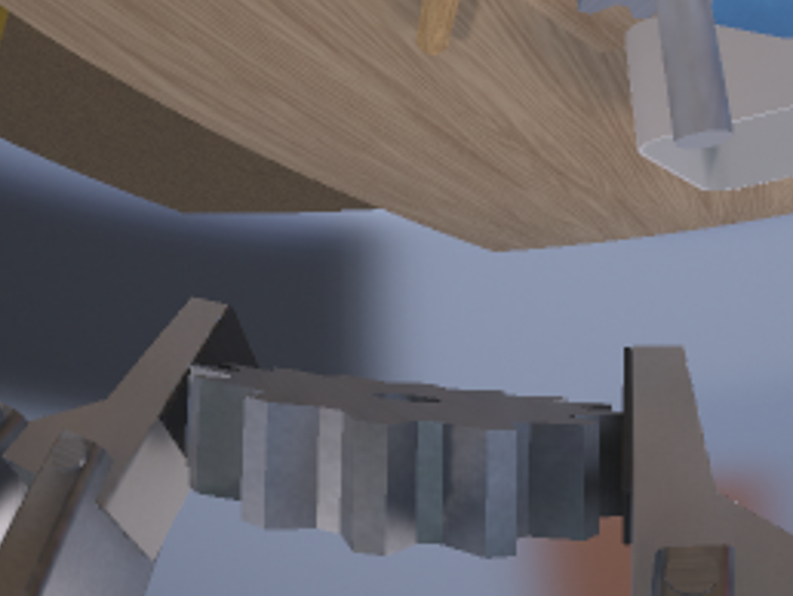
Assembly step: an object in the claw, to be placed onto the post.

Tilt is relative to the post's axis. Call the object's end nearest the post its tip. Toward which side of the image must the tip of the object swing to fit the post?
Left
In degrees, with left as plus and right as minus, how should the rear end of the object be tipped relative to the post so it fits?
-6°
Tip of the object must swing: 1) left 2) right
1
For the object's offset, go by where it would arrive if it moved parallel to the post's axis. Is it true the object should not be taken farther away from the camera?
No
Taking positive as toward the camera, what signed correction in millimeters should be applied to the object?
-4.4 mm
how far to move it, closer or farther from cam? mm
farther, 4.4 mm
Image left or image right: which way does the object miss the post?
Image left
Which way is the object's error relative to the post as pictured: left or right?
Left
